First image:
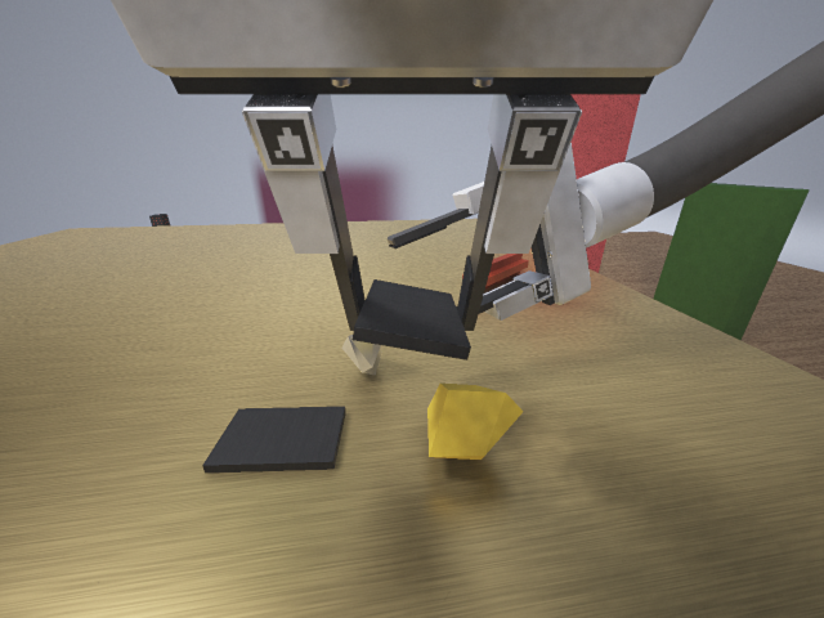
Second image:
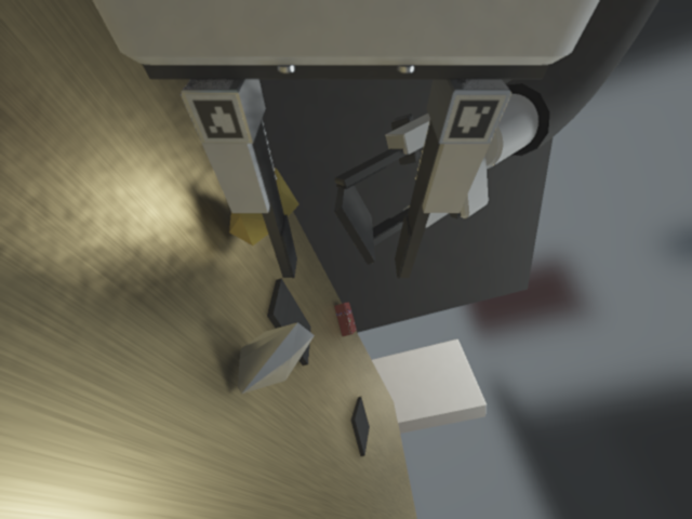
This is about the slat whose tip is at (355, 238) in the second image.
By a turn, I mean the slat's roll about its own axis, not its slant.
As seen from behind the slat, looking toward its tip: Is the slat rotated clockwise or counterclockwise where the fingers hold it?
Clockwise
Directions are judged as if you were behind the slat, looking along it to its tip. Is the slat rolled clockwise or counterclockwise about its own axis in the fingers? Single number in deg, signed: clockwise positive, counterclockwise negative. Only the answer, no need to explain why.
11.0
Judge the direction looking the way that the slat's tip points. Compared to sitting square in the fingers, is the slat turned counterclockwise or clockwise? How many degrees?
11.0° clockwise
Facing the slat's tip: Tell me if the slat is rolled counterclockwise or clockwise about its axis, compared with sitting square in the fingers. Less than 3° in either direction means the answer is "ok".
Counterclockwise
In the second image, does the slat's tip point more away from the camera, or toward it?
Toward
